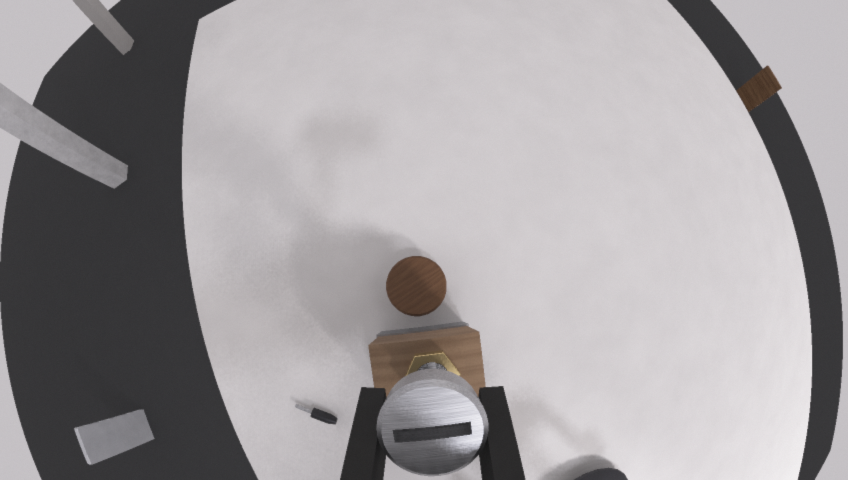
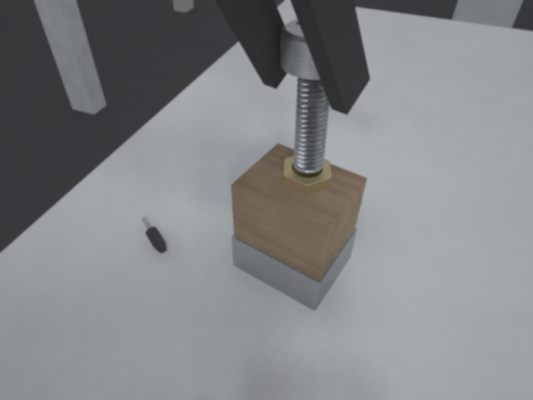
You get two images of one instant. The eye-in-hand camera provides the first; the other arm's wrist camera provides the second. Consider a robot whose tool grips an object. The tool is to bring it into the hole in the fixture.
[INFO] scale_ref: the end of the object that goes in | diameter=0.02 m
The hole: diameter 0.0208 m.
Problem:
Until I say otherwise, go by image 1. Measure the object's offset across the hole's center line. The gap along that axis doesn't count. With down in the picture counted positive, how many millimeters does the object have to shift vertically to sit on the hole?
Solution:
1.0 mm

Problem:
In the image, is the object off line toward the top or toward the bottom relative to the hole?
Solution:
Toward the top

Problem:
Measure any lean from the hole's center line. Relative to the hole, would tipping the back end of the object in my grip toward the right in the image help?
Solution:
Yes

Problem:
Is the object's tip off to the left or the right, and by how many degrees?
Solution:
The right, 2°

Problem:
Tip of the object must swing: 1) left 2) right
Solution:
1
